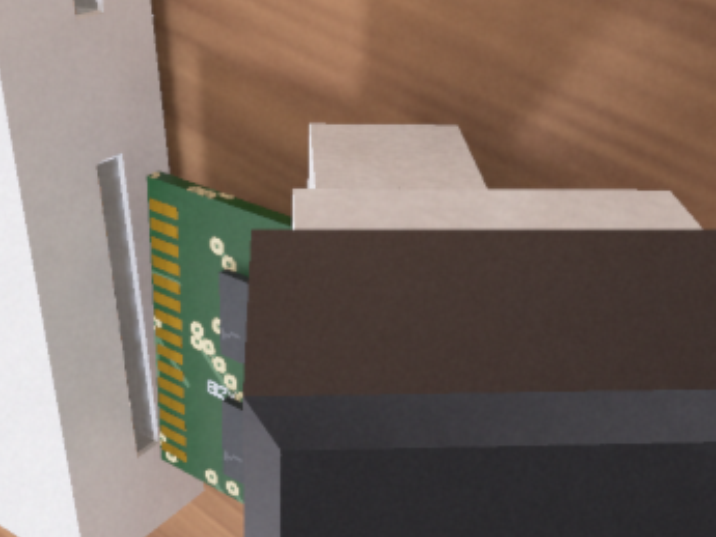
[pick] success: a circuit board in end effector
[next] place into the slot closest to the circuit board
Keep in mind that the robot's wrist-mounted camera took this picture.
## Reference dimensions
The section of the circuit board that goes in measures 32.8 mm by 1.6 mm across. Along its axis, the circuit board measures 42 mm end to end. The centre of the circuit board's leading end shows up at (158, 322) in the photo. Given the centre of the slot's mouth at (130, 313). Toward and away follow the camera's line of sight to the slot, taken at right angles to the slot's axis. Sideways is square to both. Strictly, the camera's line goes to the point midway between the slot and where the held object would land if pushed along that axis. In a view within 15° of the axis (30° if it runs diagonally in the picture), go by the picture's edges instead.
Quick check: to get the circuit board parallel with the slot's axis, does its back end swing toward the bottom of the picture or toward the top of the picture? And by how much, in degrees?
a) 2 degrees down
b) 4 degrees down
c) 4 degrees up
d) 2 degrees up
d

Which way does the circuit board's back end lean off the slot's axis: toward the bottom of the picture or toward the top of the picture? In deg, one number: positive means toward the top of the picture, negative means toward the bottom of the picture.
-2

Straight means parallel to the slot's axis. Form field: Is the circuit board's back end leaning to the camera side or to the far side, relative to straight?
The back end leans 3° to the far side.

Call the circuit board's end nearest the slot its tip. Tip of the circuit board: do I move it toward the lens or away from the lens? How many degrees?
Away from the lens, 3°

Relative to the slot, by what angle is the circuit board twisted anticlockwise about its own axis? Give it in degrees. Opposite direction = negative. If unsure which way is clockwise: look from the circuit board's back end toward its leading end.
-2
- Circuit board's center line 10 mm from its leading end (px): (233, 356)
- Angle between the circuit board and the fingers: 51 degrees
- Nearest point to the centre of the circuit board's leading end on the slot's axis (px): (157, 325)
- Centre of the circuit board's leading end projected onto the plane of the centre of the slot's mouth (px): (130, 311)
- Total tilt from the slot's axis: 4 degrees
